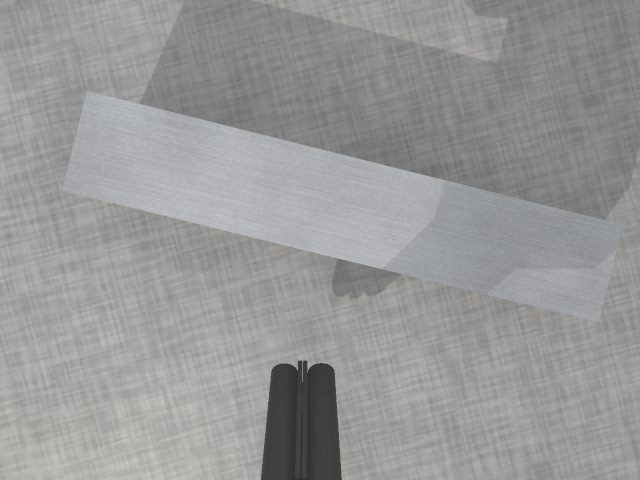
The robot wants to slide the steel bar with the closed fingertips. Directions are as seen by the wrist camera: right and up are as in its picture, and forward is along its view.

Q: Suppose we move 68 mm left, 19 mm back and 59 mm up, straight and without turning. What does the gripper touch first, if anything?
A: Nothing

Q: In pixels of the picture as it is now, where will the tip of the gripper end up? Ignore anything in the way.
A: (9, 154)

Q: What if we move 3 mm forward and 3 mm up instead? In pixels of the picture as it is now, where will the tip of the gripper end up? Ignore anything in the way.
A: (303, 366)
